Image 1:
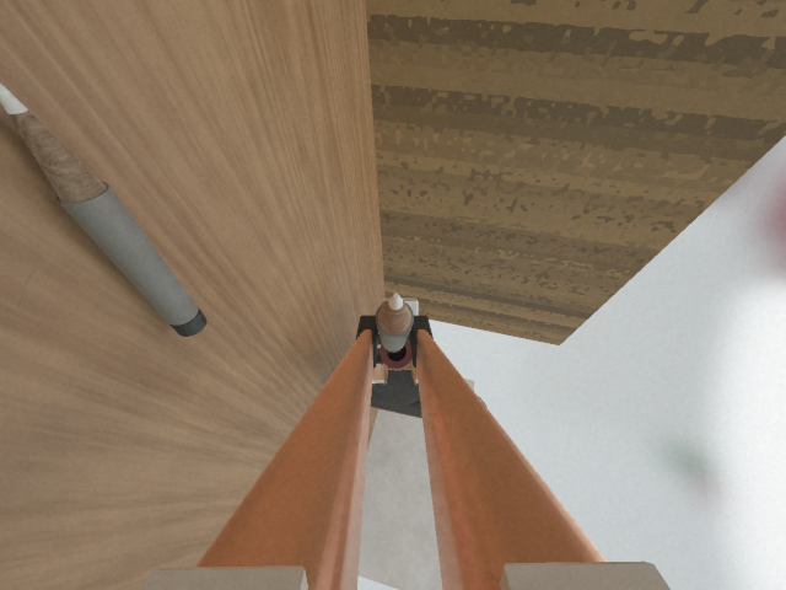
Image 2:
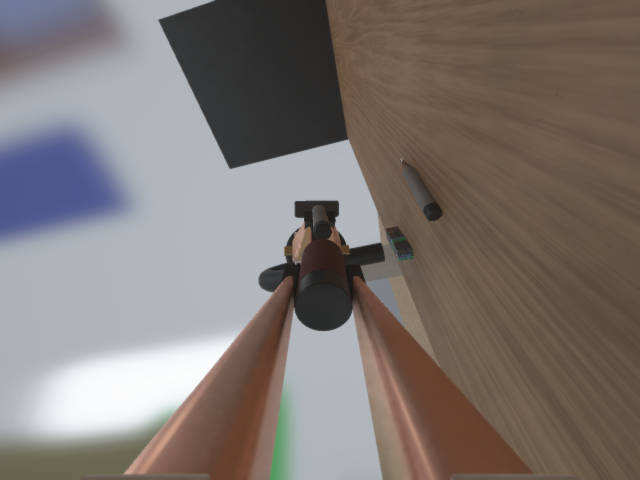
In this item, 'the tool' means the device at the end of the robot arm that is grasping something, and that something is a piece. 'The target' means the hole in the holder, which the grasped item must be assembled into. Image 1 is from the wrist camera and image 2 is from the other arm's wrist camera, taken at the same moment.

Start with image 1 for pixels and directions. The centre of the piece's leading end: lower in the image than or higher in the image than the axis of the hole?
Higher
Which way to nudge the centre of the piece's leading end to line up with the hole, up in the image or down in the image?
Down
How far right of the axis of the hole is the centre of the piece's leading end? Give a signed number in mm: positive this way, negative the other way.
-1
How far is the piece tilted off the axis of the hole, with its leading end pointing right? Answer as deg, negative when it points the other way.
-3
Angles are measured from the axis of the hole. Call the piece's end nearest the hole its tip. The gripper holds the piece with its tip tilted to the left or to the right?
The tip is tilted to the left.
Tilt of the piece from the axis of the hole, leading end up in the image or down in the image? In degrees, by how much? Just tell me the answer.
Up, 1°
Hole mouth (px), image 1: (396, 351)
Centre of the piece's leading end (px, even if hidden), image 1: (393, 340)
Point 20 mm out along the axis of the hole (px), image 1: (395, 347)
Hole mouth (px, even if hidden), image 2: (322, 257)
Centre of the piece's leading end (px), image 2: (322, 232)
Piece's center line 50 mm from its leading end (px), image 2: (319, 216)
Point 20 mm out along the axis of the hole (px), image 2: (322, 244)
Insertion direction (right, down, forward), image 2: [0.00, 0.35, -0.94]
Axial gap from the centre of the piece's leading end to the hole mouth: 39 mm
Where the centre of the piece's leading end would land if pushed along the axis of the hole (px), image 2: (323, 254)
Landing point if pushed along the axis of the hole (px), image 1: (395, 348)
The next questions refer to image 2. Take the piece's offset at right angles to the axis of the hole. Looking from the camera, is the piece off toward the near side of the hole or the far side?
Near side
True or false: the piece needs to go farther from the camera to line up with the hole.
True
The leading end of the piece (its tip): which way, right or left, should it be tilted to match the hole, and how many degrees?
Left, 3°
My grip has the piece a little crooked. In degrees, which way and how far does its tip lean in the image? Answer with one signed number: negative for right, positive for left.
-3°
